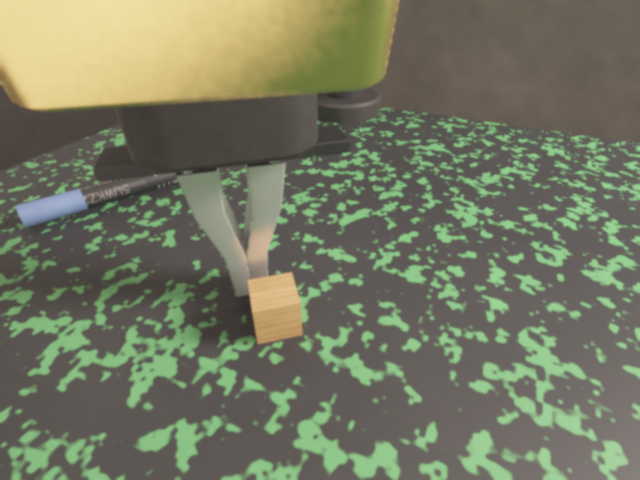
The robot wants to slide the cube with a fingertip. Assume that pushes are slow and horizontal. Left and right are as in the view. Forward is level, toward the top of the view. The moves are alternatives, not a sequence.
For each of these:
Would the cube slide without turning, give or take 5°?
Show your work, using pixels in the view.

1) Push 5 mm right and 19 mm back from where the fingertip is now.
Center of mass: (275, 307)
Path: (250, 281) to (254, 307)
Looking along the push, its line passes 10 mm right of the center of mass.
Pushing on the right turns it counterclockwise.
Answer: No

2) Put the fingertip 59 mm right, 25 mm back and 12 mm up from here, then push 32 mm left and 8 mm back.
Center of mass: (275, 307)
Path: (359, 297) to (294, 309)
Looking along the push, its line passes 11 mm left of the center of mass.
Pushing on the left turns it clockwise.
Answer: No
